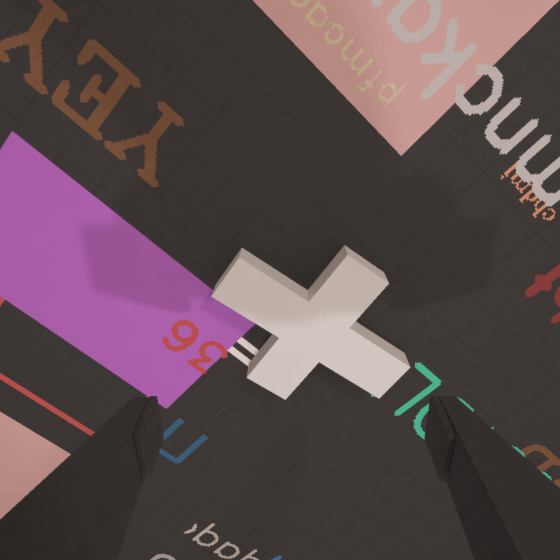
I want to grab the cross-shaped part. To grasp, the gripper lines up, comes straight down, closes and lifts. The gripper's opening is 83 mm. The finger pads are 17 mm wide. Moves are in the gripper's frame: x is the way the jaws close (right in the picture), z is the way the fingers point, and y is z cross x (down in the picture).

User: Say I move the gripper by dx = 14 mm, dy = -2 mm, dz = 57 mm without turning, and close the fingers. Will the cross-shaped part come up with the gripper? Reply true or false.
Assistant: true

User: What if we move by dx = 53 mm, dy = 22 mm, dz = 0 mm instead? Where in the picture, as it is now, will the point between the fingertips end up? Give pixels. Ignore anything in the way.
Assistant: (454, 468)

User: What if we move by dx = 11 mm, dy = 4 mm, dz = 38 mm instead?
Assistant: (319, 356)

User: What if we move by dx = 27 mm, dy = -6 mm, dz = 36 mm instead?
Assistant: (362, 338)

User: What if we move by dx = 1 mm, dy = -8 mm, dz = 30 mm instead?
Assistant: (296, 343)

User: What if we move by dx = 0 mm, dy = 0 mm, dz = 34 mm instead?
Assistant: (292, 354)
